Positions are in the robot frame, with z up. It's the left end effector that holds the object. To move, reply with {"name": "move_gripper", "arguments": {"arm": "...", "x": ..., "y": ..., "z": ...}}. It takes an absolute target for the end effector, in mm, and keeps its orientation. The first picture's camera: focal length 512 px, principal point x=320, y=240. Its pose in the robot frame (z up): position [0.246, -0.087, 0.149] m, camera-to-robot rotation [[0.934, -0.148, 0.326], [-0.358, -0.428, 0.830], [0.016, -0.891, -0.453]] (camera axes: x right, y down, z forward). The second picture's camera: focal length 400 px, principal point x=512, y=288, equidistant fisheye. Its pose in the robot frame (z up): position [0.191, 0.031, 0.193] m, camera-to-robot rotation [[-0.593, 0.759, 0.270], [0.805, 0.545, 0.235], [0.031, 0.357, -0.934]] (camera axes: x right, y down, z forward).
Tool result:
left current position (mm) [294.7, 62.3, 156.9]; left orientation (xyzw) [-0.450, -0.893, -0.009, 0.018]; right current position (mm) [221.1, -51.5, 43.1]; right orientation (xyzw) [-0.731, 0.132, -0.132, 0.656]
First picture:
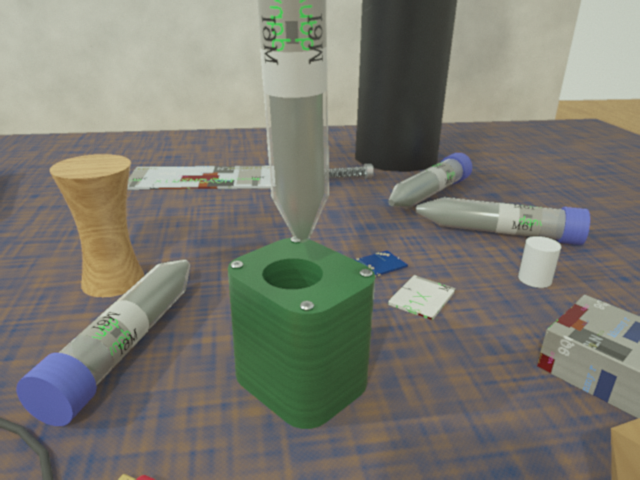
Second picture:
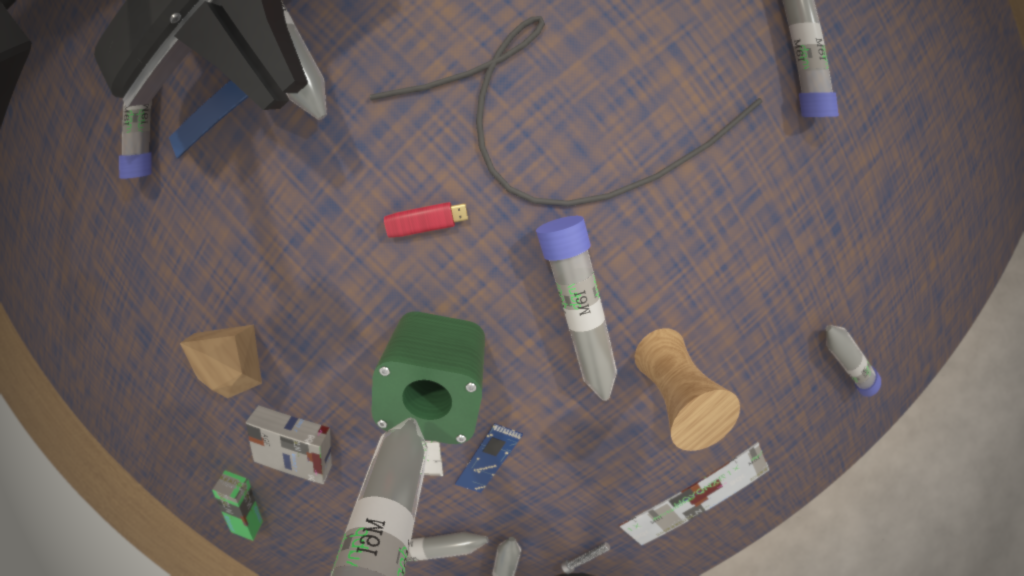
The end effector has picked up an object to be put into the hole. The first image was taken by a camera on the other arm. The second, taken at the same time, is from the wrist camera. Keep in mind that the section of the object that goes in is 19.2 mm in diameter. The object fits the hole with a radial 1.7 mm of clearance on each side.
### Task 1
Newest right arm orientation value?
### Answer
[-0.731, 0.132, -0.132, 0.656]

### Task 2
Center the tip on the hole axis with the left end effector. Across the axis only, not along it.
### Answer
{"name": "move_gripper", "arguments": {"arm": "left", "x": 292.1, "y": 65.7, "z": 156.9}}
